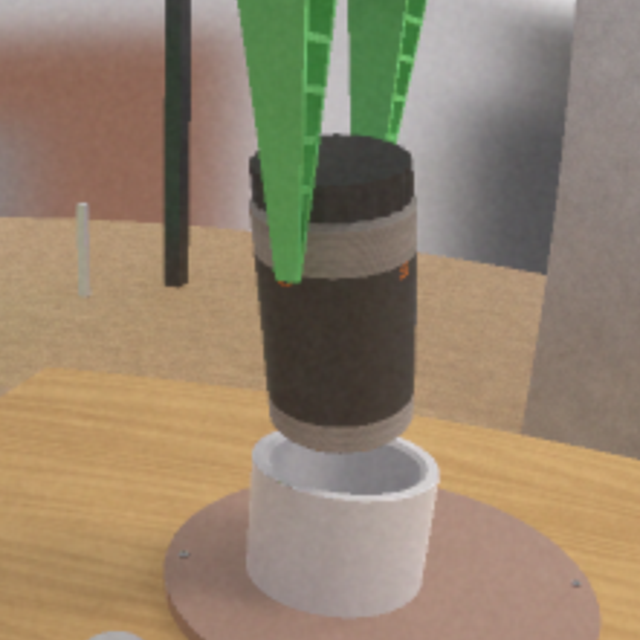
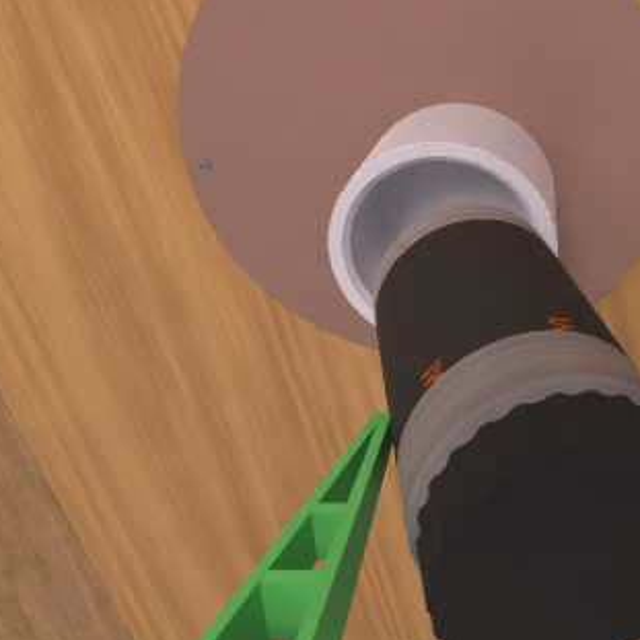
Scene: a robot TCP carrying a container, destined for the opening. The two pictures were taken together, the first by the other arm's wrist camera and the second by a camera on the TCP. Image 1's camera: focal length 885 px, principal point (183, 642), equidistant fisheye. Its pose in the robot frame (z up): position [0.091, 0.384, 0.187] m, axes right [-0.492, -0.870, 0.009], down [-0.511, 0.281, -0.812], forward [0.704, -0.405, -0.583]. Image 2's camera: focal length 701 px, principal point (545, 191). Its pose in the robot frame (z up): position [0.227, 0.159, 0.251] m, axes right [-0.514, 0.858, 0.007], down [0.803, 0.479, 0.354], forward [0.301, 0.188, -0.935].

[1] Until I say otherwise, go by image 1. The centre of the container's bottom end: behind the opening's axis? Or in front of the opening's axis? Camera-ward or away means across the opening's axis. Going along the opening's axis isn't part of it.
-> in front
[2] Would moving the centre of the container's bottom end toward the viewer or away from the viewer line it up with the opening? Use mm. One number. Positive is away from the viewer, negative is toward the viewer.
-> 8.3
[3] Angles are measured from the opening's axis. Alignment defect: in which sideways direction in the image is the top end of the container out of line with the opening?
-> Left
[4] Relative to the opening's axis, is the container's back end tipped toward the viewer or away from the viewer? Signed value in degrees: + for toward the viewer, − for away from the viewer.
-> 16
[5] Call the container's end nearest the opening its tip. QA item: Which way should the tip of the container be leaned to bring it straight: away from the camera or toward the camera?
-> The tip should be leaned 16° toward the camera.
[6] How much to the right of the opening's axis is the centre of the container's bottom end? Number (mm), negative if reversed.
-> -3.4
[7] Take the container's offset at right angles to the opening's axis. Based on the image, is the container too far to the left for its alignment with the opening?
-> Yes
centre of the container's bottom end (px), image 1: (341, 413)
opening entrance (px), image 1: (346, 458)
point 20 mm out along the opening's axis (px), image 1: (351, 408)
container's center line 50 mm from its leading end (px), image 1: (337, 289)
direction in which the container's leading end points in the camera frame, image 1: [0.13, 0.64, 0.76]
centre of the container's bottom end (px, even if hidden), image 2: (465, 286)
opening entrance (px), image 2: (443, 252)
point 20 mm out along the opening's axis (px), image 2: (433, 283)
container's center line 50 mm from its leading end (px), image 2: (509, 392)
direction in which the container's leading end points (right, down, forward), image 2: [-0.29, -0.34, 0.89]
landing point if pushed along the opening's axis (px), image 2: (472, 253)
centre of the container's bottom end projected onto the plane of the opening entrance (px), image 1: (336, 466)
